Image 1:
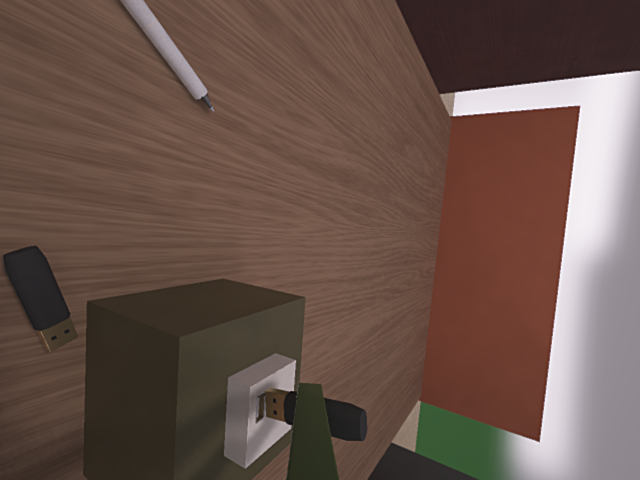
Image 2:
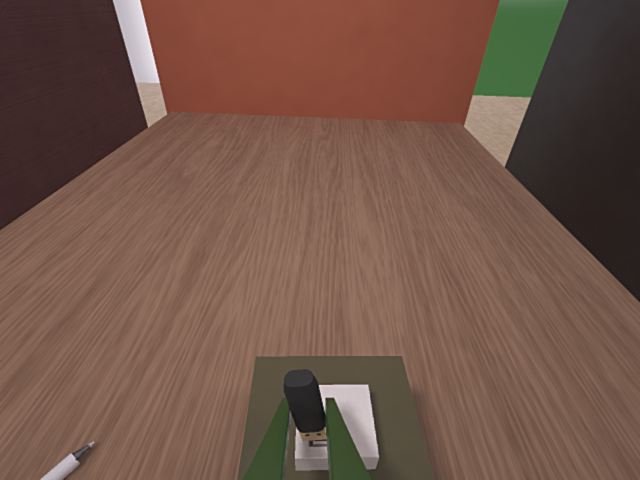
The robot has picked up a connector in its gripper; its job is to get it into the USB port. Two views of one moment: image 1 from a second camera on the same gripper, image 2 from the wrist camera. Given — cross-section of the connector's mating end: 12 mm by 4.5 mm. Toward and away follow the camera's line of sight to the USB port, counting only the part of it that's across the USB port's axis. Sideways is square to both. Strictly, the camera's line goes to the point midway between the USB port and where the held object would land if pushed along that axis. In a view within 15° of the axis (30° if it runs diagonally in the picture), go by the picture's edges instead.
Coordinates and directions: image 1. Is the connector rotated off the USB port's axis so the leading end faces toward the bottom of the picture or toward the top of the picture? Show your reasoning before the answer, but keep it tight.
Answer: Leading end at (268, 401)
30 mm back along its center line: (324, 415)
If it were straight, that would be at (323, 427)
The difference has a component of 10.5 px toward the top of the picture
At about 2.68 px/mm, that's 10.5 / 2.68 = 3.9 mm
Its back end leans asin(3.9 / 30) = 7° that way, so its leading end points toward the bottom of the picture
Answer: down

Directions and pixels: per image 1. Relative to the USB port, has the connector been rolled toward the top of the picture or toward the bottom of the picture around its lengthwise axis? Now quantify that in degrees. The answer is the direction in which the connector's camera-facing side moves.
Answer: 1 deg up
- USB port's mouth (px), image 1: (260, 407)
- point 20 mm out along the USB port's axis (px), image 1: (295, 423)
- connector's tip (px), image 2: (314, 435)
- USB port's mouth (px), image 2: (322, 439)
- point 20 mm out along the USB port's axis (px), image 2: (324, 419)
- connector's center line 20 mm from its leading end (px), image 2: (308, 413)
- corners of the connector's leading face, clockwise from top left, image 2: (302, 431), (327, 429), (327, 439), (301, 441)
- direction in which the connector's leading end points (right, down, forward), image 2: [0.12, 0.81, 0.58]
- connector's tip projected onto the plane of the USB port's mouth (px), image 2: (314, 439)
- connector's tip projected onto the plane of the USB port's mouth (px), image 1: (261, 398)
